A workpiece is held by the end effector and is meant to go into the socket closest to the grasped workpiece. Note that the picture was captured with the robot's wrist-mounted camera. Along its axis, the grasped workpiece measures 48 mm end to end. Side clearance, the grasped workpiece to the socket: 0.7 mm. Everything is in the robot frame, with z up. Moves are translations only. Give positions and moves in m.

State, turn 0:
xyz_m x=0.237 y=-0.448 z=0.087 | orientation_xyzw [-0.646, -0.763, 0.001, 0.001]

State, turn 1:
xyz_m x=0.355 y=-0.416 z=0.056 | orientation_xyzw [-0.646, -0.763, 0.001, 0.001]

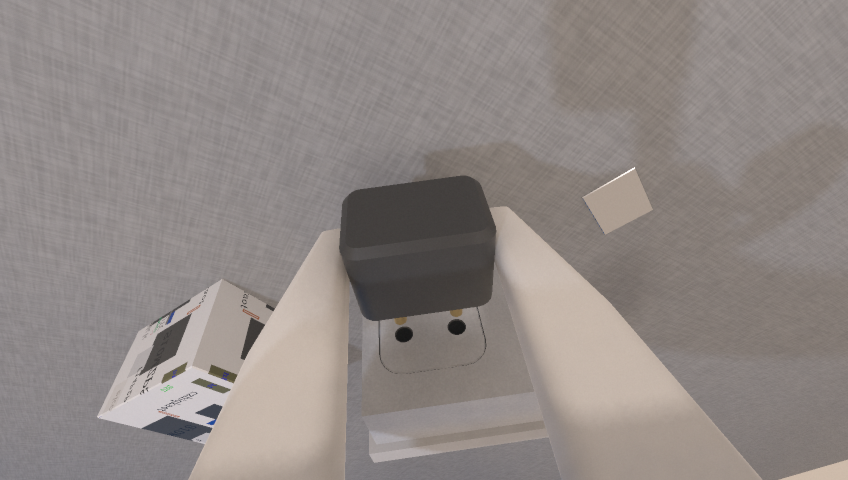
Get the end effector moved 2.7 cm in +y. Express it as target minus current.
x=0.000 y=0.027 z=0.000
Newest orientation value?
[-0.646, -0.763, 0.001, 0.001]
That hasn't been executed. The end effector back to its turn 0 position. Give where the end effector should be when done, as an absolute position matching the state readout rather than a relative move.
x=0.237 y=-0.448 z=0.087
